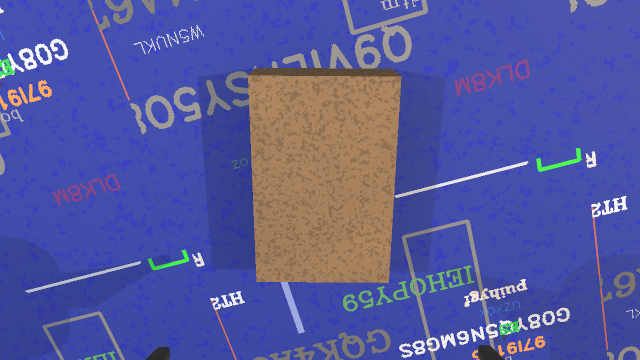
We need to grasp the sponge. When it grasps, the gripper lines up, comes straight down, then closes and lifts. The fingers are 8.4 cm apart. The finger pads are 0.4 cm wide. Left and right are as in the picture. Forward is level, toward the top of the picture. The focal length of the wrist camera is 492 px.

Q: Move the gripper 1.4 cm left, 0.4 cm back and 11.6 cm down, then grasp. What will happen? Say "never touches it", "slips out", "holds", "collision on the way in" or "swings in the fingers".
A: collision on the way in

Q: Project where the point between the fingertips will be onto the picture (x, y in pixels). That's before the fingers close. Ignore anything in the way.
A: (293, 203)

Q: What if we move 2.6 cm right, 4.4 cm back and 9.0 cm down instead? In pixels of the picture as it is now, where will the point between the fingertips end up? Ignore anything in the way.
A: (376, 303)

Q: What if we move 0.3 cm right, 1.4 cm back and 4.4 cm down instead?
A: (329, 304)

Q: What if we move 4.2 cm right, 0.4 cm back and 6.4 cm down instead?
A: (429, 253)

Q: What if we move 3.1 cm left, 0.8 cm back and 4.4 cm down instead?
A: (237, 289)

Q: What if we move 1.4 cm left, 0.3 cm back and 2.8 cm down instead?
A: (281, 303)
